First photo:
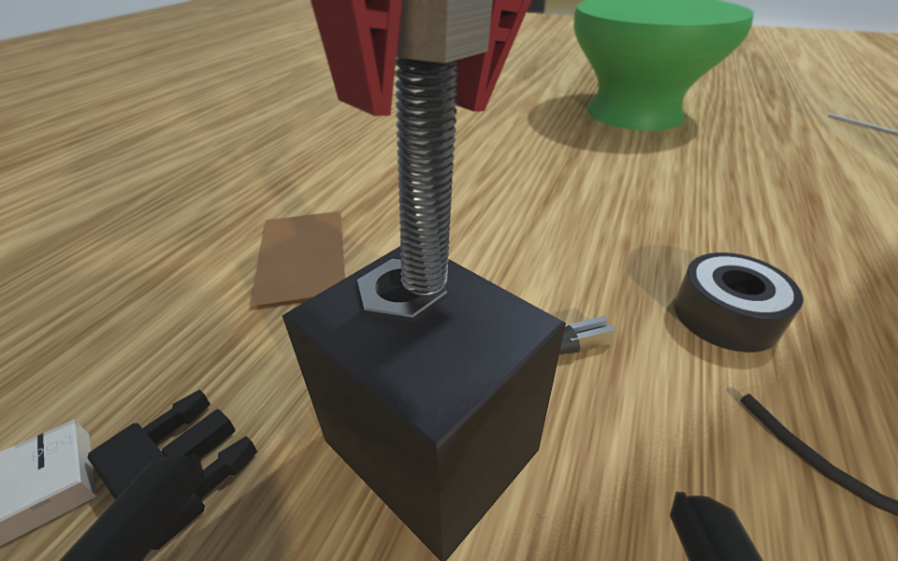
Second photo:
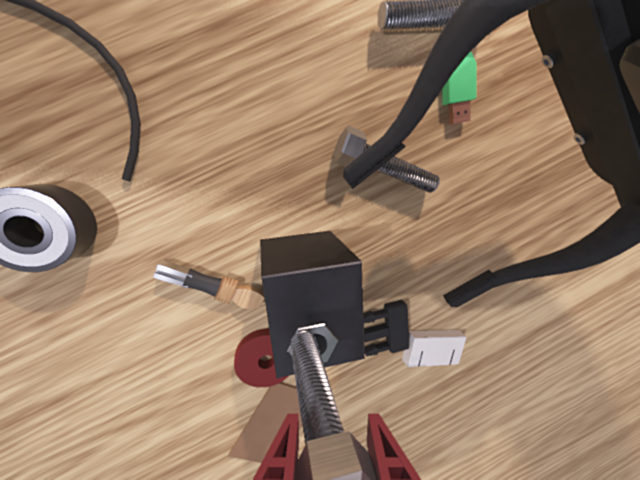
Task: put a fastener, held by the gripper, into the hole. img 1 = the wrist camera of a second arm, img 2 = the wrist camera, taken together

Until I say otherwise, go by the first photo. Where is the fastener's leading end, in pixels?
[424, 281]

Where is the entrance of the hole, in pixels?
[401, 284]

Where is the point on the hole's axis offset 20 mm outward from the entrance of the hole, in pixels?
[394, 217]

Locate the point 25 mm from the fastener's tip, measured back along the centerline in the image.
[425, 196]

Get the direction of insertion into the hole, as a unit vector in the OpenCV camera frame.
[0.02, 0.77, 0.64]

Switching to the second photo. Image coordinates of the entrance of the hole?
[313, 346]

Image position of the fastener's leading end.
[303, 342]

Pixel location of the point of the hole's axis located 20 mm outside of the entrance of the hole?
[323, 378]

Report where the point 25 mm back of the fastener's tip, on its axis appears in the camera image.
[312, 381]

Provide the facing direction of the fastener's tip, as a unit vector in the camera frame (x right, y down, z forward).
[-0.19, -0.22, 0.96]

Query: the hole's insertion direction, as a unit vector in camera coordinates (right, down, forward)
[-0.21, -0.27, 0.94]

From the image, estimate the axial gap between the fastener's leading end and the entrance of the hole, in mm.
1

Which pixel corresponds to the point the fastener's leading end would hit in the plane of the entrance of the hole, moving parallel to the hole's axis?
[302, 341]

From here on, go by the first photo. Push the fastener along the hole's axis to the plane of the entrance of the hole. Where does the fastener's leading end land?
[424, 282]

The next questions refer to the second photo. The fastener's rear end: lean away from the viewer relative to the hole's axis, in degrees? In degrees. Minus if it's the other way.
-4

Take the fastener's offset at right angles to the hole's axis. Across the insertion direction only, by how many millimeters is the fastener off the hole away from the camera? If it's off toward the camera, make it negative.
-4 mm

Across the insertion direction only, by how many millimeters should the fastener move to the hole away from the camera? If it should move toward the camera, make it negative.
+4 mm

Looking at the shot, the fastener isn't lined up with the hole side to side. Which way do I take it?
Right

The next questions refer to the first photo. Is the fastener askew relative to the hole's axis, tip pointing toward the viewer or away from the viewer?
Away

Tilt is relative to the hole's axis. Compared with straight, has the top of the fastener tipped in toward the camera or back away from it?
It has tipped 2 degrees in toward the camera.

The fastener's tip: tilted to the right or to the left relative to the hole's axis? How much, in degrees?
3 degrees left
